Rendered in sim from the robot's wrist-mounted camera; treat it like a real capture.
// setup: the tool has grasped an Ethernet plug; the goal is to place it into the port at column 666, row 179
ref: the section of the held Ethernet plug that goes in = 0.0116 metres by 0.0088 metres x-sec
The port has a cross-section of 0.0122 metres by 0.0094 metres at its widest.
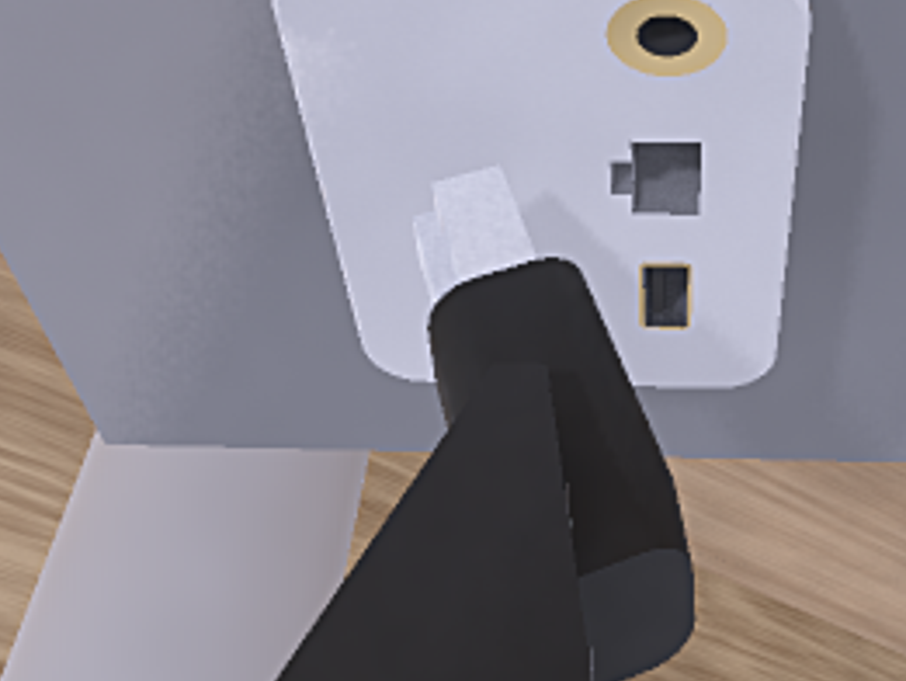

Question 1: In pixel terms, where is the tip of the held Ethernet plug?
(471, 219)
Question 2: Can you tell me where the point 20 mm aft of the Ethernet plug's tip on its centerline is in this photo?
(524, 369)
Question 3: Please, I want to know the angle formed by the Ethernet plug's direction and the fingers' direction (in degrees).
27
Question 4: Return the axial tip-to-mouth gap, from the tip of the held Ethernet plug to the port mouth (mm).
7.9
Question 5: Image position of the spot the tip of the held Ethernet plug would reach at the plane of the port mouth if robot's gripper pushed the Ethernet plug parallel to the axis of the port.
(483, 153)
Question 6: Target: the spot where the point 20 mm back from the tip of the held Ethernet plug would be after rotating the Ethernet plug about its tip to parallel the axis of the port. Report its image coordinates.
(436, 420)
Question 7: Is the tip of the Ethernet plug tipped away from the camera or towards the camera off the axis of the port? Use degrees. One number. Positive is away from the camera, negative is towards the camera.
17
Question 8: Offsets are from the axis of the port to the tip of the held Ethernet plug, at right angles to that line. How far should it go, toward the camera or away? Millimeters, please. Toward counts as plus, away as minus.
-1.6 mm
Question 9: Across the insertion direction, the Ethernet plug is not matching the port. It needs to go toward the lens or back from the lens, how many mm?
Back from the lens, 1.6 mm.
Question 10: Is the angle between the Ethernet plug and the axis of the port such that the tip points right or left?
Left
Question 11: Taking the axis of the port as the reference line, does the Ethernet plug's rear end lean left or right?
Right
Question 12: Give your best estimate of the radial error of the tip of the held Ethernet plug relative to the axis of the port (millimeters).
19.1
